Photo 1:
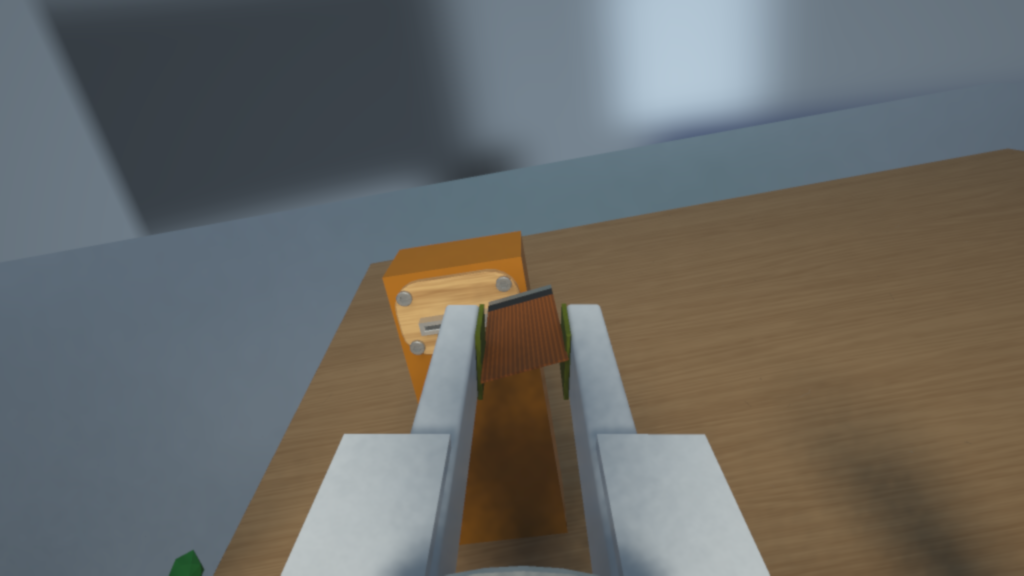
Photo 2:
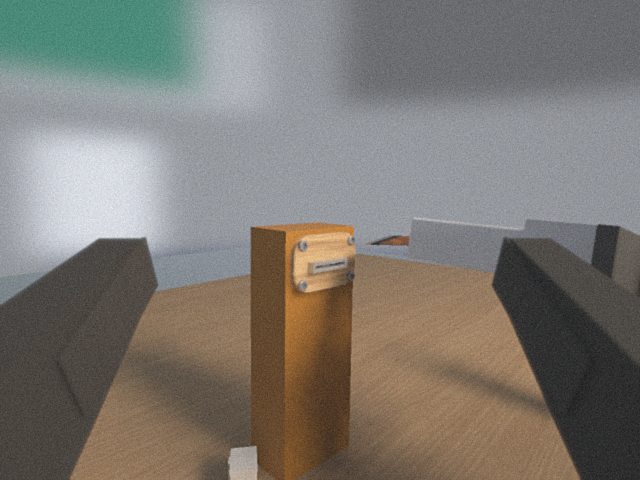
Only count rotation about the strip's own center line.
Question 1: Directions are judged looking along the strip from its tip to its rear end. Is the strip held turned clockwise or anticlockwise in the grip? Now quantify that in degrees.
16° clockwise
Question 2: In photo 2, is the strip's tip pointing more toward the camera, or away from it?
away
